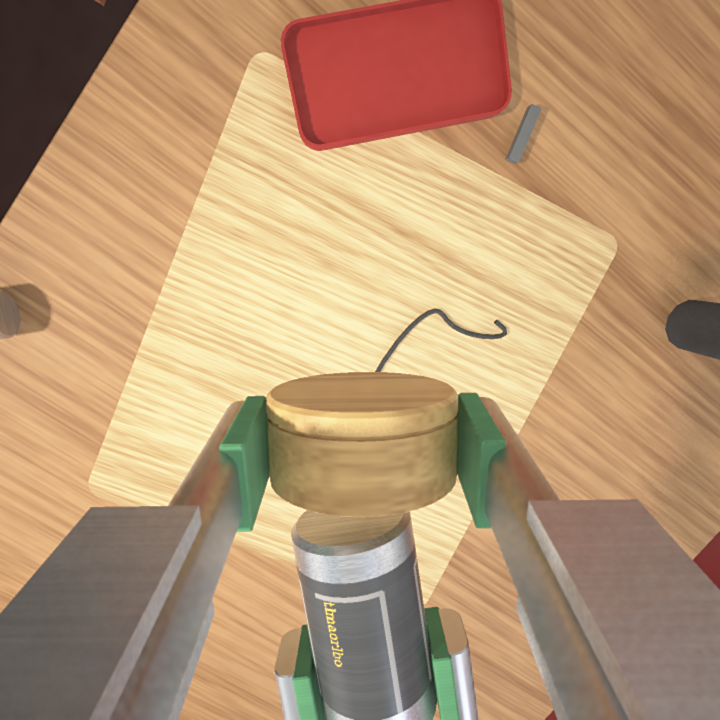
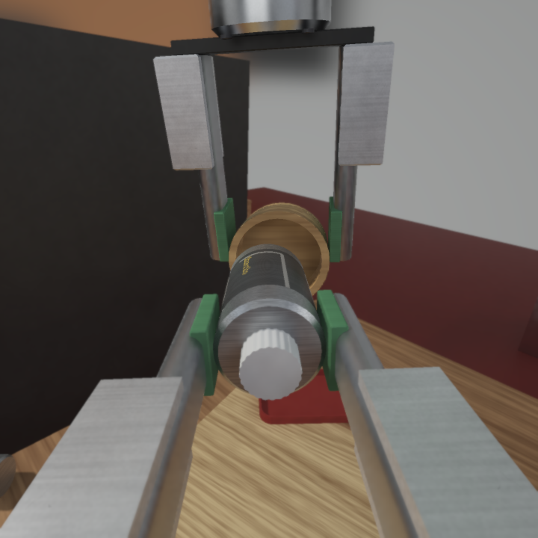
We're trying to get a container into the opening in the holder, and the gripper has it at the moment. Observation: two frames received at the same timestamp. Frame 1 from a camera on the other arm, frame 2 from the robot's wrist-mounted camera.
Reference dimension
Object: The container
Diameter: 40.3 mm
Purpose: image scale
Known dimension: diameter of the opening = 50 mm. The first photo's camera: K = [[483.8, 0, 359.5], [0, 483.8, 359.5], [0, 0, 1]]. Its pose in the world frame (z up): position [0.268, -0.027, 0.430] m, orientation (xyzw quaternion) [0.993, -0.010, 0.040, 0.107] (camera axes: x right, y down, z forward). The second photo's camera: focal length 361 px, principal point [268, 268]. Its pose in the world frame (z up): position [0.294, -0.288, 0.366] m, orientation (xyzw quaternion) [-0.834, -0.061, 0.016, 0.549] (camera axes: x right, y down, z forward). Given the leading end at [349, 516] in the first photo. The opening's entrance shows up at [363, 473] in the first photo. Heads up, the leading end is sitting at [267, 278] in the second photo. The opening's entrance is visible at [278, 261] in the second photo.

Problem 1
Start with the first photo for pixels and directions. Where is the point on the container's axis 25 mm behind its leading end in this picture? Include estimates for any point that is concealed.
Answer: [361, 584]
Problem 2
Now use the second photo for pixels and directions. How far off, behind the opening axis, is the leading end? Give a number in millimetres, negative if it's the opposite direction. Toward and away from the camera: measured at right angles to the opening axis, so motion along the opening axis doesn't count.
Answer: 6
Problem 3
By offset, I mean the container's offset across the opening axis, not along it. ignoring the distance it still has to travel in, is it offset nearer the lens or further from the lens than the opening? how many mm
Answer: further from the lens, 6 mm
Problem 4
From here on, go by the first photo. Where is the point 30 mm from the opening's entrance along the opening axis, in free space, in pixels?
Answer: [364, 560]
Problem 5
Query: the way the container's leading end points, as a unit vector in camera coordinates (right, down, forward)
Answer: [-0.15, -0.98, -0.15]
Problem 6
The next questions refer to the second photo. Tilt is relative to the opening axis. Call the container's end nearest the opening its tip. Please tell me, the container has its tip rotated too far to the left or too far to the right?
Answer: Too far to the left.
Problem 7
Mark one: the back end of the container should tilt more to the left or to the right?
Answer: left
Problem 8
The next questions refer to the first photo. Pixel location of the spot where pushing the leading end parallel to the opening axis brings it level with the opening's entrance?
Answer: [348, 468]
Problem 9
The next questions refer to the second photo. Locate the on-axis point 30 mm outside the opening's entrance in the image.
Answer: [272, 280]
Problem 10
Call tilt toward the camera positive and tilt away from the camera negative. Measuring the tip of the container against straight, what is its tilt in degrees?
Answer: -3°
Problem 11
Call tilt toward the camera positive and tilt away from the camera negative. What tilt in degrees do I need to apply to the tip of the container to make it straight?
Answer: +3°
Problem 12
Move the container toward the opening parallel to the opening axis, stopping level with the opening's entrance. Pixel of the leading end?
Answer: [270, 268]
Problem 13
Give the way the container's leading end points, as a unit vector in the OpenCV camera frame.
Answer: [-0.02, -0.33, 0.94]
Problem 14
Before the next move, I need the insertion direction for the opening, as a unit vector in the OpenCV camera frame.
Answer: [0.12, -0.34, 0.93]
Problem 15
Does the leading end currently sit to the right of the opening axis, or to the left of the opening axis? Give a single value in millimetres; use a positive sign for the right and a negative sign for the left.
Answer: -3
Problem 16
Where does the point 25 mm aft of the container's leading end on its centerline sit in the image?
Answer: [267, 297]
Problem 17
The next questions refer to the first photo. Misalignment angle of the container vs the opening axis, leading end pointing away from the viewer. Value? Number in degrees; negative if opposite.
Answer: 0
